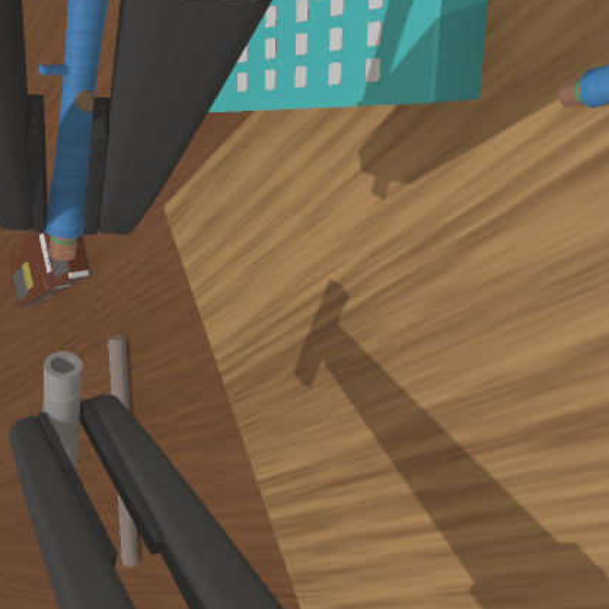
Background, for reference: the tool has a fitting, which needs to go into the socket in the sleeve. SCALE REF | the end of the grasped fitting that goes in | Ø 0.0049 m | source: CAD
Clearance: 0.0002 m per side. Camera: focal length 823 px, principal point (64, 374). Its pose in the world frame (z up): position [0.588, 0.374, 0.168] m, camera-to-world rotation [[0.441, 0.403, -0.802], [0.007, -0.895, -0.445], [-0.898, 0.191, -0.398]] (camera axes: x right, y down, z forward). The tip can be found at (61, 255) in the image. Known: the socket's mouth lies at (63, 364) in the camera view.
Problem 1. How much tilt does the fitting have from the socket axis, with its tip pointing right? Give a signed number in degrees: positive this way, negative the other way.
-3.7

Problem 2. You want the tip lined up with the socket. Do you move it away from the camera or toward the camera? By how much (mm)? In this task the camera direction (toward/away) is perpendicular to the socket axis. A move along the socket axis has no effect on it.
Away, 1.0 mm

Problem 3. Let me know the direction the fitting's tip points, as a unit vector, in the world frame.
[-0.15, -0.99, 0.02]

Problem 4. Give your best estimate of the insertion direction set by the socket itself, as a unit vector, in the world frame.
[-0.29, -0.95, -0.12]

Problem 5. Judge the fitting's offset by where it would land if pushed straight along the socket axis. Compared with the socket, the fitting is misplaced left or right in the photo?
Left

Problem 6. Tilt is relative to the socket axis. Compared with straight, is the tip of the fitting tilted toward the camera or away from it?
The tip is tilted 10.6° toward the camera.

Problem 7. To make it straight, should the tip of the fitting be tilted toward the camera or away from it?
The tip should be tilted 10.6° away from the camera.

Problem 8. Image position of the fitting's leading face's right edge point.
(75, 256)

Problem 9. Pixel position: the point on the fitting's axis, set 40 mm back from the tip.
(85, 25)

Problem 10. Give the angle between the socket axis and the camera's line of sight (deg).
46.3 deg

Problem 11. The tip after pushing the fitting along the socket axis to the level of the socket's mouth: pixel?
(58, 367)
